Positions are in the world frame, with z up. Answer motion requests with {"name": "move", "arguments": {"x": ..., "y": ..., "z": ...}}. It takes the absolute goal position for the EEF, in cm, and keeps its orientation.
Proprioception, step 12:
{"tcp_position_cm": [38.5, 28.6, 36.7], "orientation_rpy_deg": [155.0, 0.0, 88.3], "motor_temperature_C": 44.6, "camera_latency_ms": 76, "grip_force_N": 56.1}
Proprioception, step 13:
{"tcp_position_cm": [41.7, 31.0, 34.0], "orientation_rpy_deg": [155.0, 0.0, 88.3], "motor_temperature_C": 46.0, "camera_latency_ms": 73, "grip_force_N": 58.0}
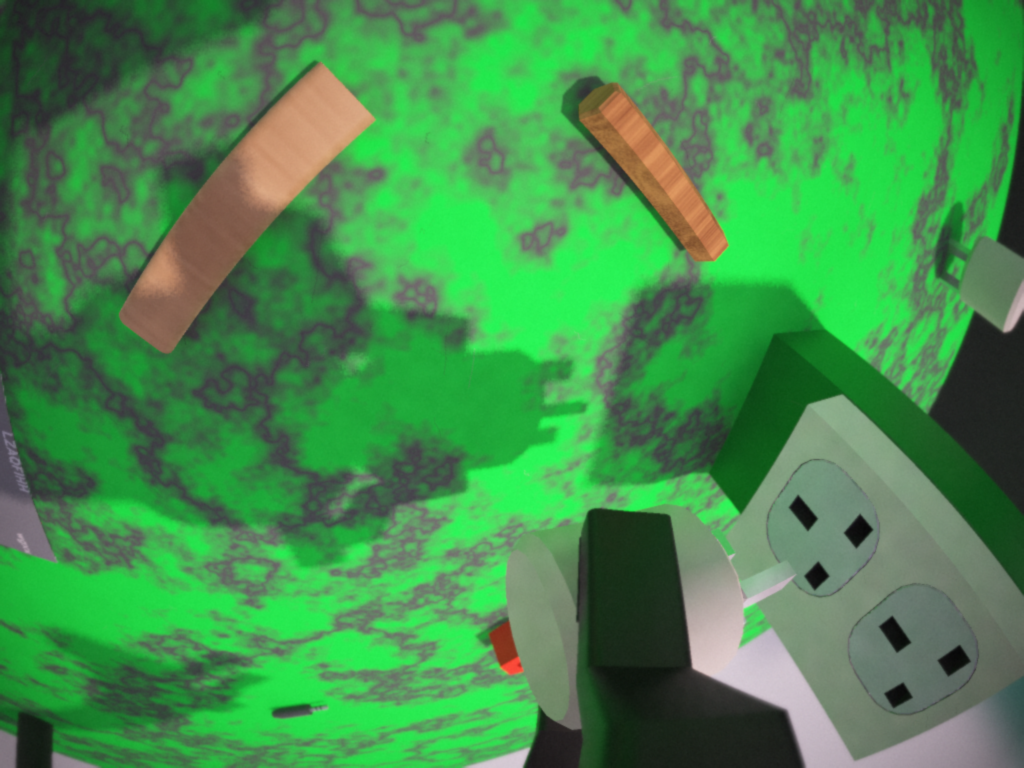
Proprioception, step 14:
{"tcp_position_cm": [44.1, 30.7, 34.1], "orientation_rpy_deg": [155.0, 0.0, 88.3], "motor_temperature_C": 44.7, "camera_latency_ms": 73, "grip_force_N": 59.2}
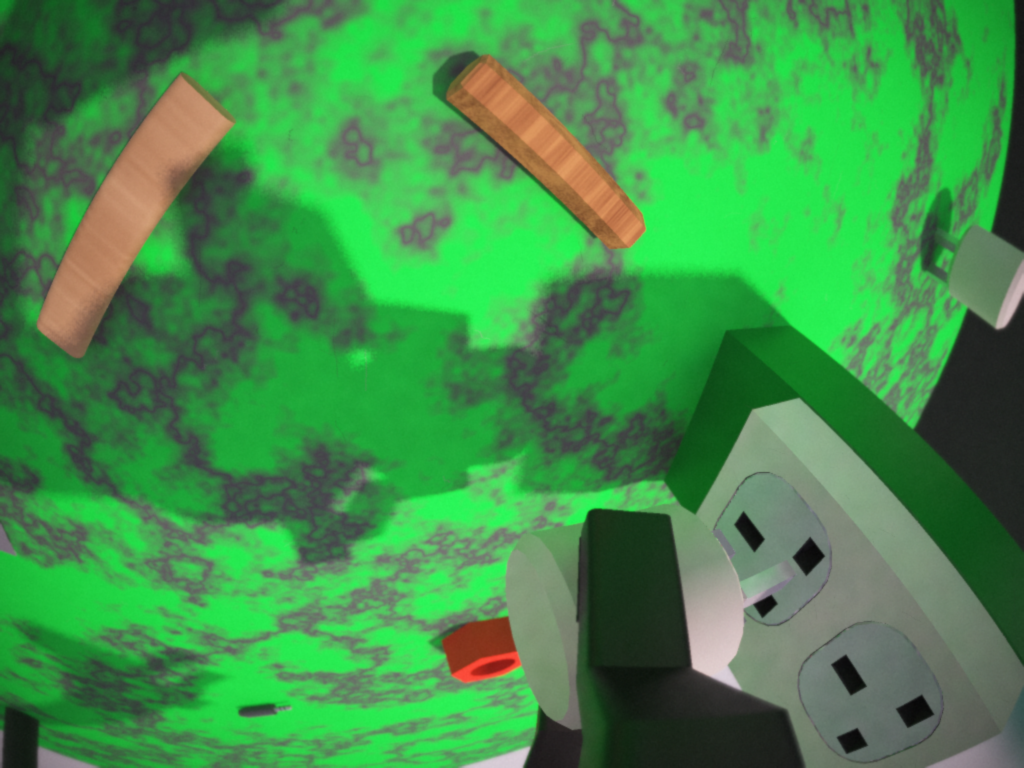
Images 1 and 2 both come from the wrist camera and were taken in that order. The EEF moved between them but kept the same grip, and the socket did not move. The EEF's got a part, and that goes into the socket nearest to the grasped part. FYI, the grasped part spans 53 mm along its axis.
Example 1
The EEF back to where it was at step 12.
{"name": "move", "arguments": {"x": 38.5, "y": 28.6, "z": 36.7}}
